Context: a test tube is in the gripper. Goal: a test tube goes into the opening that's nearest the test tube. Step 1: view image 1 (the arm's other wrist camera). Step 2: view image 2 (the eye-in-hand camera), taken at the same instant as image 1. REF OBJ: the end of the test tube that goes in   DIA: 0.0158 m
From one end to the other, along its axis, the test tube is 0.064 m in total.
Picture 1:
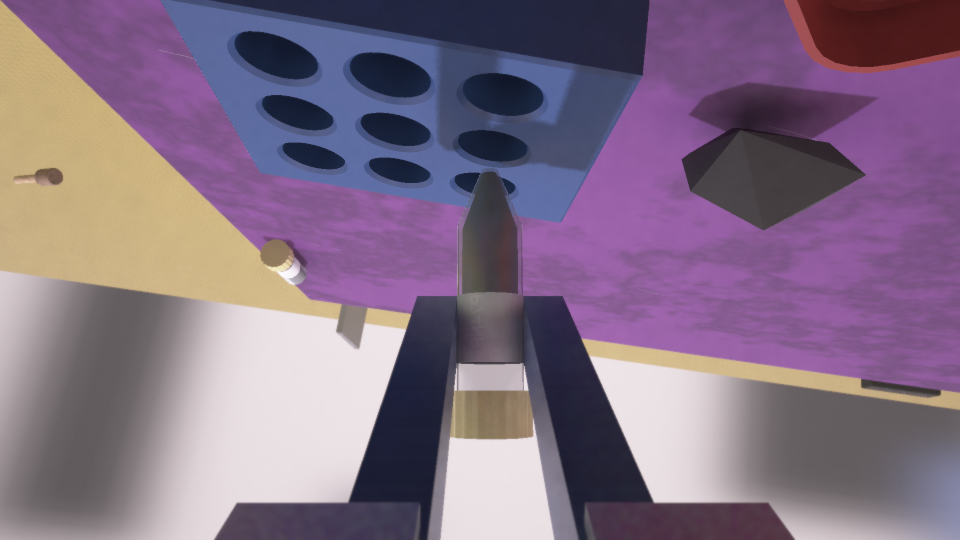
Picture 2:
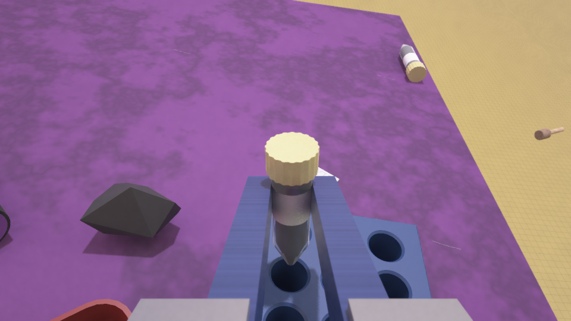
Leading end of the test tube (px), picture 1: (489, 170)
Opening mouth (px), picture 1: (491, 150)
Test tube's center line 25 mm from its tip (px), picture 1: (490, 270)
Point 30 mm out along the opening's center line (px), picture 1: (473, 266)
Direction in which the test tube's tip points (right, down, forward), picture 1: [0.00, -0.99, 0.17]
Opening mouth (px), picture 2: (289, 273)
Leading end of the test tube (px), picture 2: (290, 261)
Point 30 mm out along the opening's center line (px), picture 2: (301, 234)
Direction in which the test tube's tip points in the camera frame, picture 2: [0.00, 0.80, 0.59]
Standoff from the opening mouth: 3.8 mm
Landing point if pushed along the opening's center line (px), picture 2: (289, 266)
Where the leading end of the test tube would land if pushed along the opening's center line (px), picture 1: (491, 156)
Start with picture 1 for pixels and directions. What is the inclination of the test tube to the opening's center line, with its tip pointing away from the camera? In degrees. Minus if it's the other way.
-6.2
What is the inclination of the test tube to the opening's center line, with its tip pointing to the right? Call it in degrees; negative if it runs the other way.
-8.8
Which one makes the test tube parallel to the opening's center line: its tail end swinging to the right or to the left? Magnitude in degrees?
8.8 degrees left
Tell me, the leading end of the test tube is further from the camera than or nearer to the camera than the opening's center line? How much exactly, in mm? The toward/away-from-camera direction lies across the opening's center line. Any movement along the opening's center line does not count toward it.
3.7 mm further
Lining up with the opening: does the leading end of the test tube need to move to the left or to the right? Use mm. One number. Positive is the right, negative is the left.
-0.3
